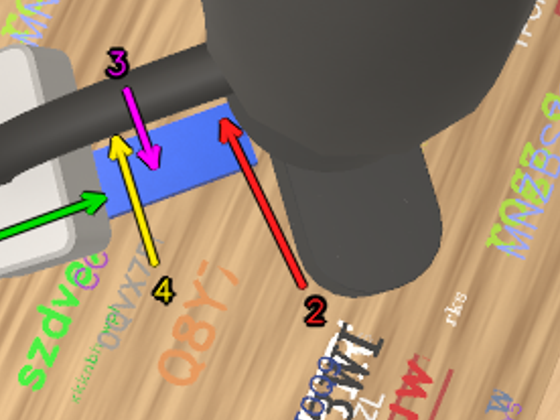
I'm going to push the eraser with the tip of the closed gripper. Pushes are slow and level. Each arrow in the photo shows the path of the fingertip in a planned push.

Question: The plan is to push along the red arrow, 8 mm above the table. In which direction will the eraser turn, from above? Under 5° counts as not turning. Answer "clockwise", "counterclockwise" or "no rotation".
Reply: counterclockwise

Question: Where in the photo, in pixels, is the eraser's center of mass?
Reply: (168, 161)

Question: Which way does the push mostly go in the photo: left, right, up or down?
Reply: up

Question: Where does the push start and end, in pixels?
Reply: From (302, 285) to (224, 122)
